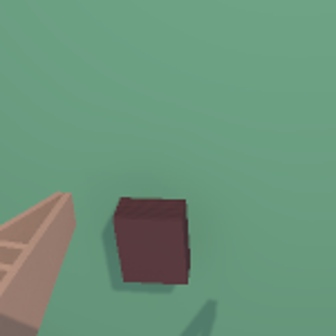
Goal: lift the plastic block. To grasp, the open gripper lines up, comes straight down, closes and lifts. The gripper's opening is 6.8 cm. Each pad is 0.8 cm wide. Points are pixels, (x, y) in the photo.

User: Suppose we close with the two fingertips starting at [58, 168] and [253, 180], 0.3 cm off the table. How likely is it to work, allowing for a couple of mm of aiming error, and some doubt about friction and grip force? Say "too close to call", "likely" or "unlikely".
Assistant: unlikely
